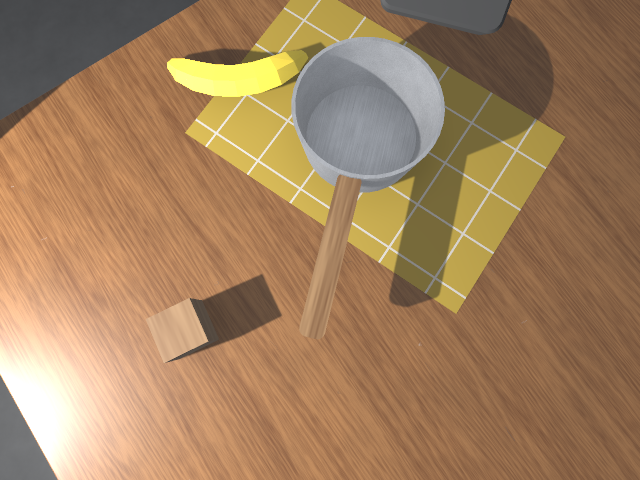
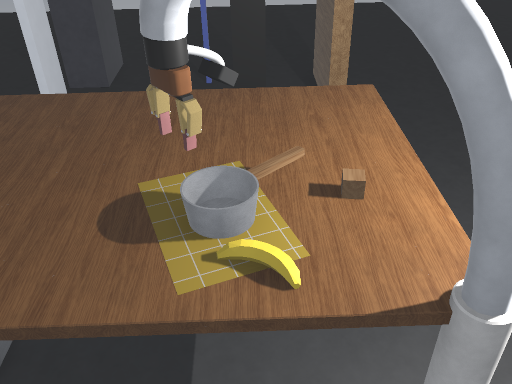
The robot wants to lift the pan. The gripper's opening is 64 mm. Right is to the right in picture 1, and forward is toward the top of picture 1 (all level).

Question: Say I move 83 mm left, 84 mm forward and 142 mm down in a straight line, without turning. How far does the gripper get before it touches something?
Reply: All the way
